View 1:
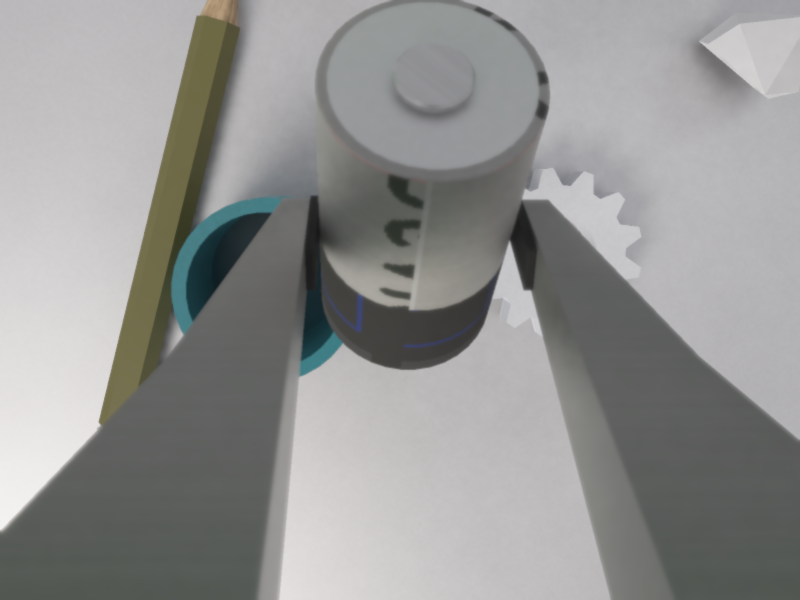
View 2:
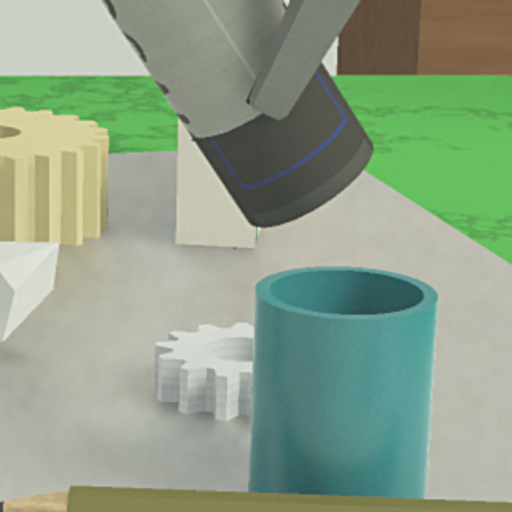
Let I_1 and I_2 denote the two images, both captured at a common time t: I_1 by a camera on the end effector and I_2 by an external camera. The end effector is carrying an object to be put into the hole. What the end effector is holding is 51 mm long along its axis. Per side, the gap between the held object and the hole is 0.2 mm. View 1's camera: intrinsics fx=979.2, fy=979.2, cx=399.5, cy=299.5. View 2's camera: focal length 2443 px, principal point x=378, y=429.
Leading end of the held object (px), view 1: x=405, y=293
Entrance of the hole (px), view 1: x=265, y=291
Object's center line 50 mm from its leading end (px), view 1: x=433, y=81
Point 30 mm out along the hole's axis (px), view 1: x=250, y=315
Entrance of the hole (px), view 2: x=346, y=291
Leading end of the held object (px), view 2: x=310, y=183
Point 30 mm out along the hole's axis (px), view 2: x=354, y=118
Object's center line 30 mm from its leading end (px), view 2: x=221, y=44
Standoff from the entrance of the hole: 13.2 mm
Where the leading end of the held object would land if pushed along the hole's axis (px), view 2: x=307, y=255
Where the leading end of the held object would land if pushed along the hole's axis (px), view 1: x=400, y=285
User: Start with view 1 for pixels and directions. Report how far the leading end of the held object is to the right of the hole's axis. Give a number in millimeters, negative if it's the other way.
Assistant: 22.5
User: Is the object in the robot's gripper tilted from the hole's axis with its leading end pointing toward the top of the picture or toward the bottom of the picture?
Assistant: Down
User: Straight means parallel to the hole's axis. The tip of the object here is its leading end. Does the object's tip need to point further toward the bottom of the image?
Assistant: No
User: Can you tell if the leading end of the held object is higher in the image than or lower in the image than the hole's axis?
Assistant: Higher
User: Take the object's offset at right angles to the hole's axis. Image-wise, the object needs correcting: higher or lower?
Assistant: Lower
